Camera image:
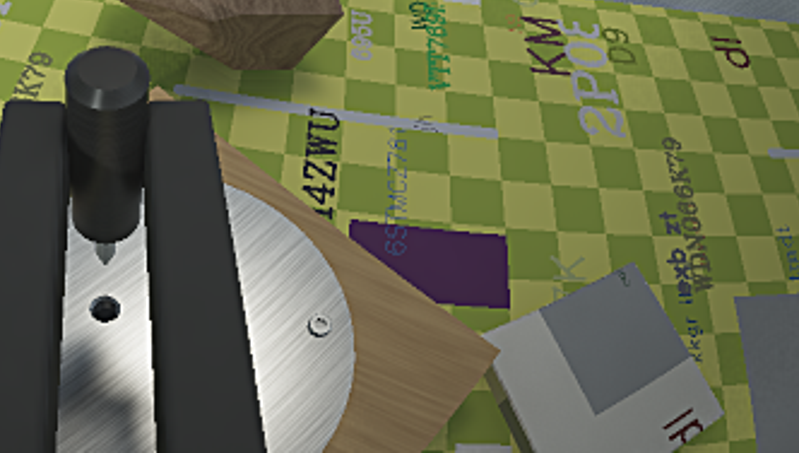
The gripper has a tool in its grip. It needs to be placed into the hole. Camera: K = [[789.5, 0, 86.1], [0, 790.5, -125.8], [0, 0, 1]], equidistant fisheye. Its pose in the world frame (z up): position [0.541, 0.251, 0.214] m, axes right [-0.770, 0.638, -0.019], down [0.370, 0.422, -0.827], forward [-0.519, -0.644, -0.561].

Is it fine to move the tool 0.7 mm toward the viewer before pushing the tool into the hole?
Yes. It's already straight, so go ahead.
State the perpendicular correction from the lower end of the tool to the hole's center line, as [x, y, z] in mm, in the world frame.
[0.5, 0.5, 0.0]
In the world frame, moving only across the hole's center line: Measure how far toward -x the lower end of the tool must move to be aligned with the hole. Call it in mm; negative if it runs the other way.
-0.5
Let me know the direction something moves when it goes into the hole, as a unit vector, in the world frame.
[0.00, 0.00, -1.00]
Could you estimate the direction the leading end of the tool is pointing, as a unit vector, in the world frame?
[0.00, 0.00, -1.00]
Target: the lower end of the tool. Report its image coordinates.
(105, 264)
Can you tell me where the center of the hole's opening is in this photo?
(105, 308)
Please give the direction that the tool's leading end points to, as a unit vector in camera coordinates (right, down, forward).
[0.01, 0.83, 0.56]
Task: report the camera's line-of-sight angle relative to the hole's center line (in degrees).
24 degrees
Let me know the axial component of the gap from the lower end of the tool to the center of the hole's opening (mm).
21.1 mm
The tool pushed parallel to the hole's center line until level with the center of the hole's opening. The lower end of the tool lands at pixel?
(105, 306)
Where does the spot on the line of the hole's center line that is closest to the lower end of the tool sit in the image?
(105, 267)
